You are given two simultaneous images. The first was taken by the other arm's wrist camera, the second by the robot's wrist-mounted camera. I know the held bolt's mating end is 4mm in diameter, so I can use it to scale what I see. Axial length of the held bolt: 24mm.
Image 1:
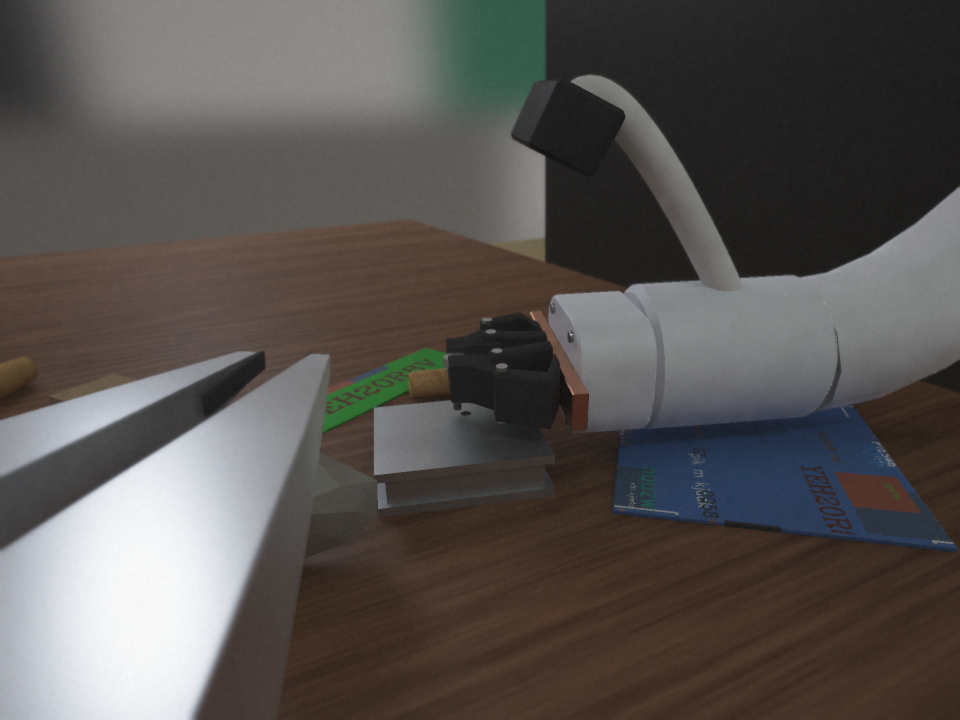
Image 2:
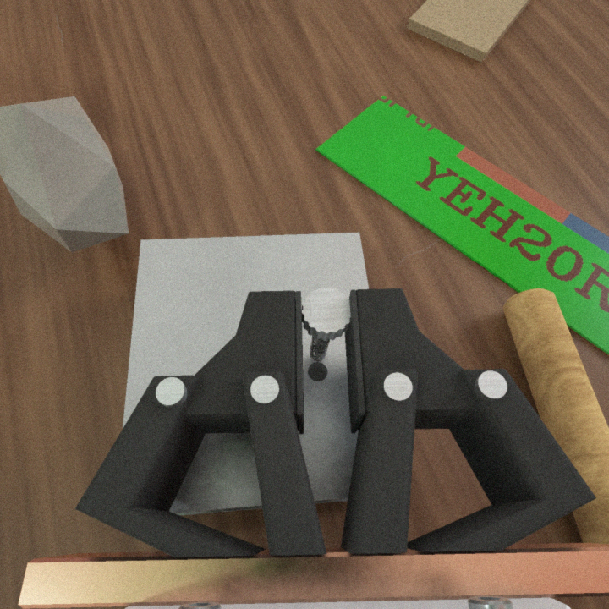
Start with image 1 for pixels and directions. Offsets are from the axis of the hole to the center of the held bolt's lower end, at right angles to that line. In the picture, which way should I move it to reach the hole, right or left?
right
